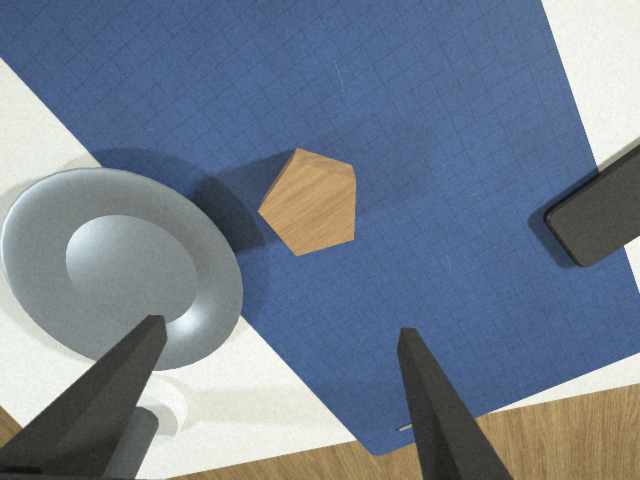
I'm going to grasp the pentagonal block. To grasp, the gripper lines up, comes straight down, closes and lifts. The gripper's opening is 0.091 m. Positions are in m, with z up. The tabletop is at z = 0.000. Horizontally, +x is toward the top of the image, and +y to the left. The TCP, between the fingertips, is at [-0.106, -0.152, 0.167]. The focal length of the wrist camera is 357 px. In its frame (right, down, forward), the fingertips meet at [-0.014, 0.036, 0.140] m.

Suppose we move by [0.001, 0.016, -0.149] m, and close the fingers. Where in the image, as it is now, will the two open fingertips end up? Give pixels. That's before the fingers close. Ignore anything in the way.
[221, 198] and [340, 204]

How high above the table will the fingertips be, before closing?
0.018 m

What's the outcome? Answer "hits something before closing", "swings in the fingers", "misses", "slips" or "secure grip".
hits something before closing

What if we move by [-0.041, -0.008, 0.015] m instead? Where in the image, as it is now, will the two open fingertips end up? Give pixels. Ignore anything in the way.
[190, 432] and [415, 442]

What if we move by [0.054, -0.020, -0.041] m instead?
[228, 162] and [439, 174]

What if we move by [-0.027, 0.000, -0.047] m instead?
[209, 310] and [377, 318]

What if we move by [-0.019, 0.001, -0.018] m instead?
[186, 335] and [384, 344]
